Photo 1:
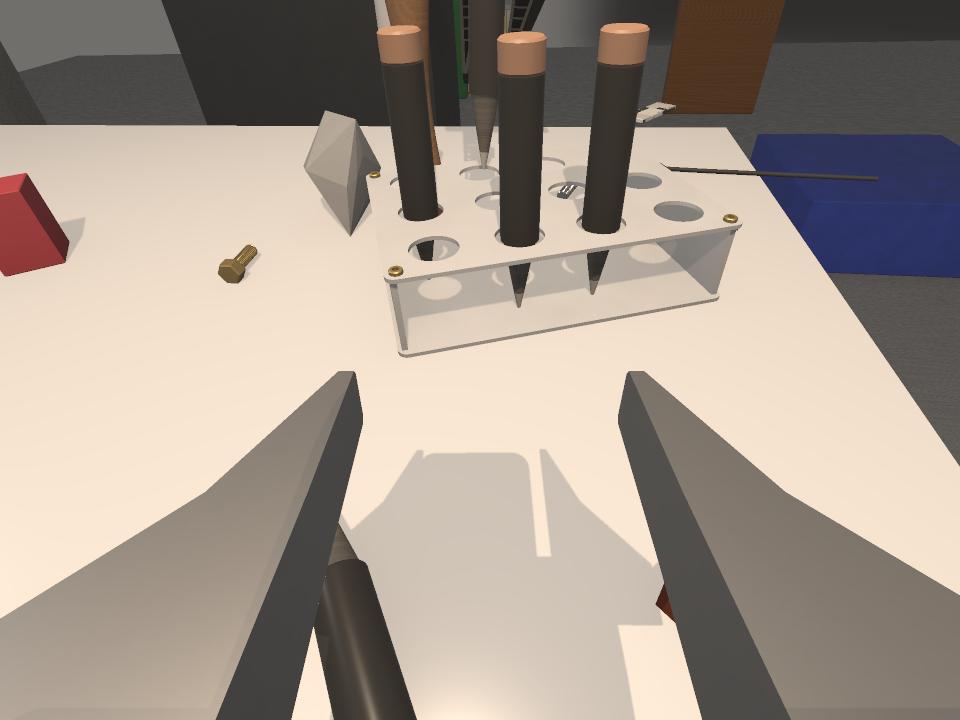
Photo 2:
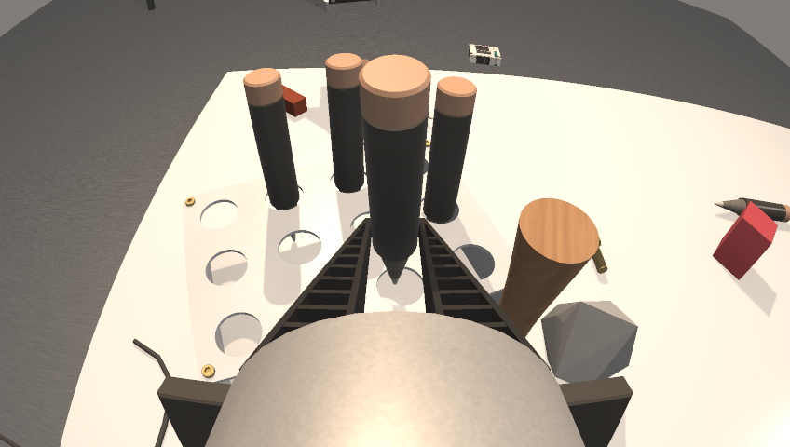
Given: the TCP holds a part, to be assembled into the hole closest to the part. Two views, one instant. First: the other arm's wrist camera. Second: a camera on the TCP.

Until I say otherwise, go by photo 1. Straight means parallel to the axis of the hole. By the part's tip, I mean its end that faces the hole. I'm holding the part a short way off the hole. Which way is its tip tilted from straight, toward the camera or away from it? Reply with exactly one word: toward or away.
toward
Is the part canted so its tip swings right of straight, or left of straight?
Left
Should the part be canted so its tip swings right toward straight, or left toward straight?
Right
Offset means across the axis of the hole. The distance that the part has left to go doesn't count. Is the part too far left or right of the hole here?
right
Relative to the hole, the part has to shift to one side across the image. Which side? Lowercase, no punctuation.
left
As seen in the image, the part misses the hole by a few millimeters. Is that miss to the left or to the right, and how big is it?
To the right, 3 mm
